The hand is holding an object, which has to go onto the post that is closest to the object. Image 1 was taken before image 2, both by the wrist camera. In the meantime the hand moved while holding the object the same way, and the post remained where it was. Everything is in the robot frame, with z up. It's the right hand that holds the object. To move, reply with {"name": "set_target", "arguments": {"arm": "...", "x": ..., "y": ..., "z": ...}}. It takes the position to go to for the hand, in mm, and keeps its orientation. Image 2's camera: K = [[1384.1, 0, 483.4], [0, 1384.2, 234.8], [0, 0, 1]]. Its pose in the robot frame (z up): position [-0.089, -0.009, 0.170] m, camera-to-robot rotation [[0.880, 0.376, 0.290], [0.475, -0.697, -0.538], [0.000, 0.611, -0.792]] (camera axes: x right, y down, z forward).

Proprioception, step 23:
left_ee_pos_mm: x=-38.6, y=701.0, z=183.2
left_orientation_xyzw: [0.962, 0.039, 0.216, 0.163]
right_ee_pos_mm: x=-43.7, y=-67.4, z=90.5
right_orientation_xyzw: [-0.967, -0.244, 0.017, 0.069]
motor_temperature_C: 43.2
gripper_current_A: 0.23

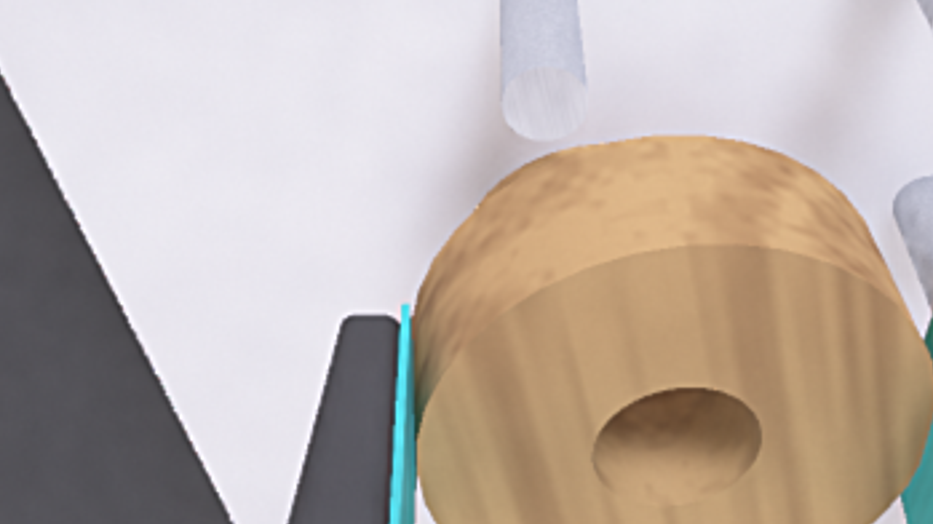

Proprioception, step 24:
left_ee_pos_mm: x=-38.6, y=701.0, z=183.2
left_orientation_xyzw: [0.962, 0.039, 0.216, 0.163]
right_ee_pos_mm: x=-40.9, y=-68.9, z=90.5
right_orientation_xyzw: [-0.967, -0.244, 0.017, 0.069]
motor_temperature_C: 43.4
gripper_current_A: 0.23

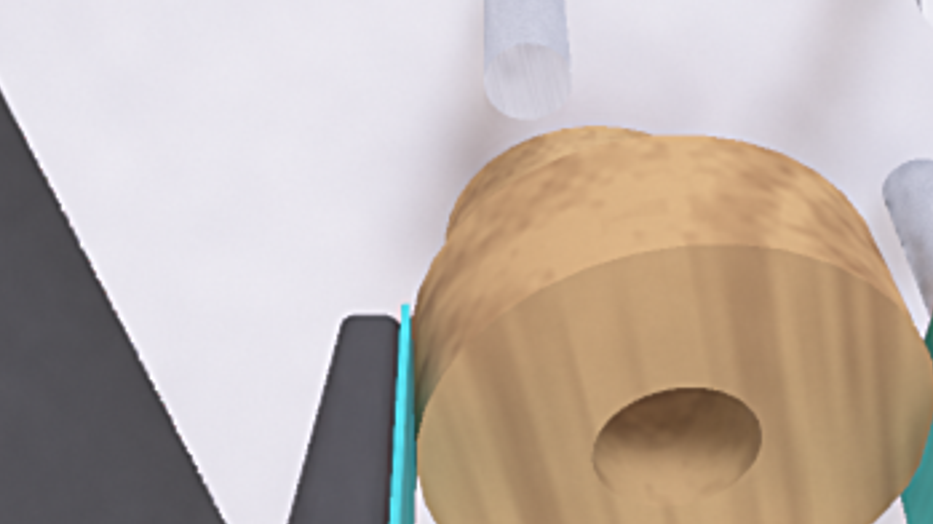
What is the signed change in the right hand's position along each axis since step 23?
x=2.8, y=-1.5, z=0.0
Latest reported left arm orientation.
[0.962, 0.039, 0.216, 0.163]
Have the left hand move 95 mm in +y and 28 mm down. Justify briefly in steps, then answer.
Now at x=-38.6, y=701.0, z=183.2
Move by x=0.0, y=95.0, z=-28.0
x: -38.6 + 0.0 = -38.6
y: 701.0 + 95.0 = 796.0
z: 183.2 - 28.0 = 155.2
Final answer: {"name": "set_target", "arguments": {"arm": "left", "x": -38.6, "y": 796.0, "z": 155.2}}
